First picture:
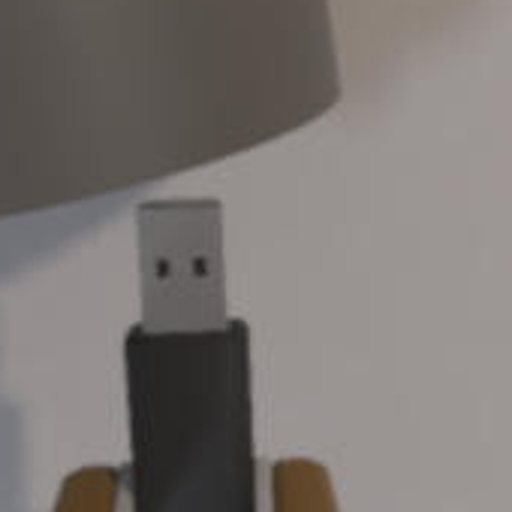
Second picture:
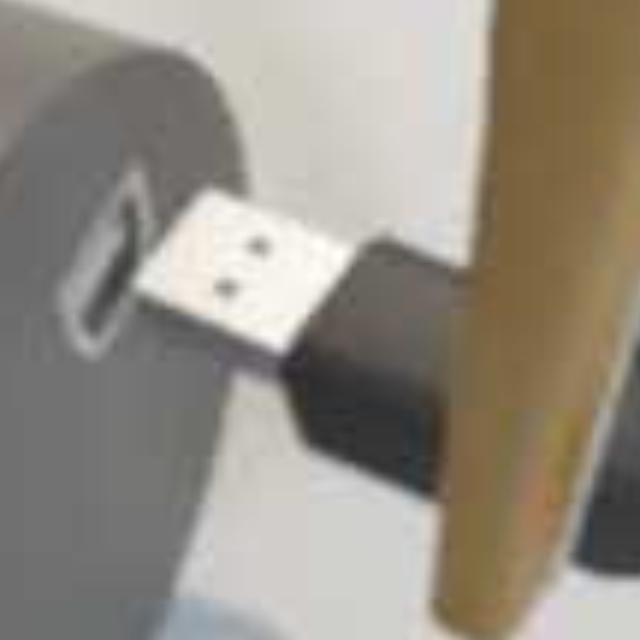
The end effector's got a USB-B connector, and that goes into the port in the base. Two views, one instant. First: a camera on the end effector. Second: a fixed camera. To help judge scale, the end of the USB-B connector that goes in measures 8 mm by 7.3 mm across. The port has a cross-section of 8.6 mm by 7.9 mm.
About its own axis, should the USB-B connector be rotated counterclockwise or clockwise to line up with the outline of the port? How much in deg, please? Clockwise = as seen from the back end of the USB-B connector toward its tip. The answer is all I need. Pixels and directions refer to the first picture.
Counterclockwise, 2 degrees
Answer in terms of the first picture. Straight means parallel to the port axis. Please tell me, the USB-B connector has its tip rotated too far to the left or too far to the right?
Too far to the right.
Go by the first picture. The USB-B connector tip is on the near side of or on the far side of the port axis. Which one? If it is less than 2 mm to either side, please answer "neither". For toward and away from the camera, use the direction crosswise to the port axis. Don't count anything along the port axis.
Near side
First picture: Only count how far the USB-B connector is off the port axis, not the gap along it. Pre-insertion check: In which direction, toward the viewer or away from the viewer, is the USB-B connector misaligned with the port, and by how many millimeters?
Toward the viewer, 3.0 mm
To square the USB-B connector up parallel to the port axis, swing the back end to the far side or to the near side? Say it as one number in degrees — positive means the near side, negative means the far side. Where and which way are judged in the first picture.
-7
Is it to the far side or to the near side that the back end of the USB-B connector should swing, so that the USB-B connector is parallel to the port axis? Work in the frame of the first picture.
Far side
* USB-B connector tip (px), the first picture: (180, 201)
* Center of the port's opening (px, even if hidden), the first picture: (171, 138)
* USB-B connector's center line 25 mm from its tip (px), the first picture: (193, 456)
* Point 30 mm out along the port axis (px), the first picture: (230, 427)
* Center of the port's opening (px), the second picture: (110, 271)
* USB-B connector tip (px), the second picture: (180, 272)
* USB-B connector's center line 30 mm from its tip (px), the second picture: (592, 448)
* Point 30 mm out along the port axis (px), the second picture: (551, 422)
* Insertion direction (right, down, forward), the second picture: [-0.92, -0.31, 0.24]
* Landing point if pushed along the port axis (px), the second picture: (102, 246)
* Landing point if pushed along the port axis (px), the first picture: (168, 144)
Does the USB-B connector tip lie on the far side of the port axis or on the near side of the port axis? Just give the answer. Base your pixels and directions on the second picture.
Near side
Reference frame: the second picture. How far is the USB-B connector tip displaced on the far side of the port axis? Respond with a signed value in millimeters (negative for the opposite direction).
-2.7
